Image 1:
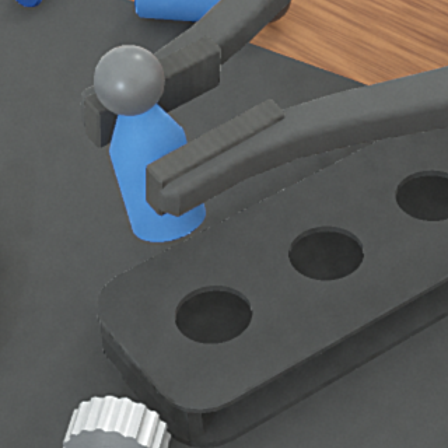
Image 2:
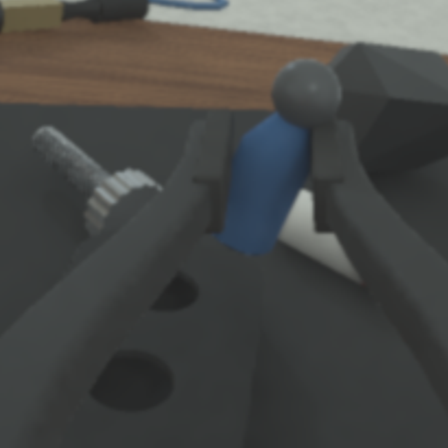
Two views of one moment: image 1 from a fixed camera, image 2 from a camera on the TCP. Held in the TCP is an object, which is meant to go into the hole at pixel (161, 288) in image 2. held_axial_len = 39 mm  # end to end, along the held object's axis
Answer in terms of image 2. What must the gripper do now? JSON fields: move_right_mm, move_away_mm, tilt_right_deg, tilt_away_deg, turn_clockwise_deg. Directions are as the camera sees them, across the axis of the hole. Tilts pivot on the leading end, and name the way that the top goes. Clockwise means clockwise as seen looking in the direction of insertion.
{"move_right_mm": -13.6, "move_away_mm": 0.7, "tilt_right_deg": -14, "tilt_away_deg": 0, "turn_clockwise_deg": 0}
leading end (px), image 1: (169, 221)
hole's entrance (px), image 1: (213, 314)
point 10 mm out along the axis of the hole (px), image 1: (209, 279)
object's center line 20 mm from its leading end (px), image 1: (145, 136)
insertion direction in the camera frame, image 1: [0.07, 0.74, 0.66]
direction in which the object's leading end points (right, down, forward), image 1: [0.22, 0.84, 0.49]
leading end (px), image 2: (238, 232)
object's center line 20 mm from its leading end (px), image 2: (279, 148)
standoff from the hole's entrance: 15.5 mm
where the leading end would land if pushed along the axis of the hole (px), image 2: (226, 299)
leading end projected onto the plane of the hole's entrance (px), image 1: (176, 275)
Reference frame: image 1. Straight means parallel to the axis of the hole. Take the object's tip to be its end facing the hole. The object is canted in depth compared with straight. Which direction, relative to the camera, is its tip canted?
Toward the camera
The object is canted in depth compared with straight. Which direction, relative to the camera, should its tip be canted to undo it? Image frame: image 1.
Away from the camera
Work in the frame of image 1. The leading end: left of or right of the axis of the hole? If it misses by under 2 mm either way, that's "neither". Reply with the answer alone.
left
